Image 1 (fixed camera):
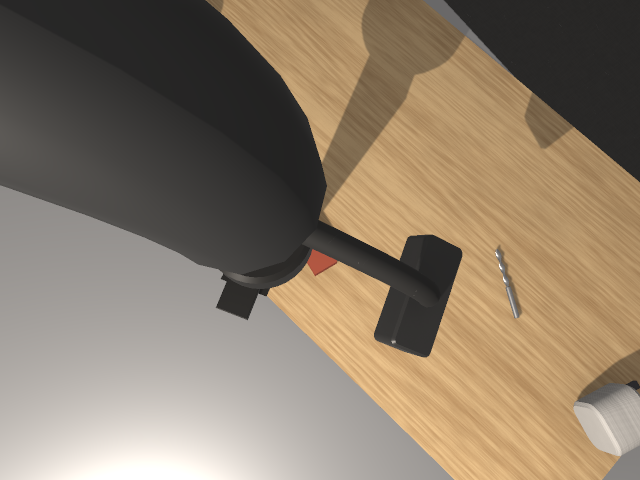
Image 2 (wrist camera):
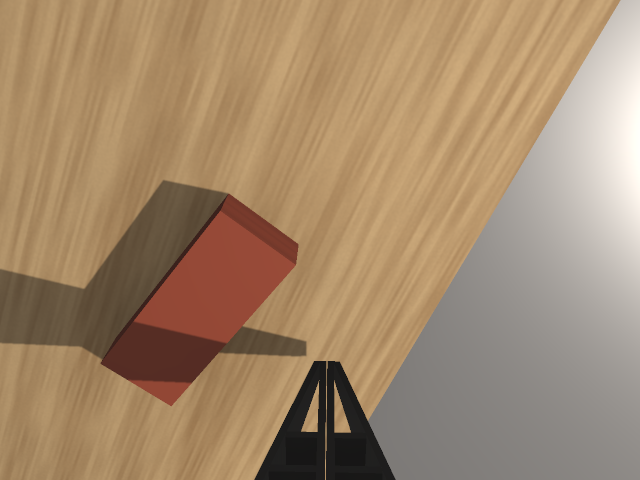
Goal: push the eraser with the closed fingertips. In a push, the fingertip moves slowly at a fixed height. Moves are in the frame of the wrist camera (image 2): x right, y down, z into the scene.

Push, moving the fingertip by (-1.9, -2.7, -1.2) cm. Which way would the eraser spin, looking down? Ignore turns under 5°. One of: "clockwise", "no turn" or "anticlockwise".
anticlockwise

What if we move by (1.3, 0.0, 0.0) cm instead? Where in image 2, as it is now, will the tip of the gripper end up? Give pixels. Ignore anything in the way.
(377, 368)
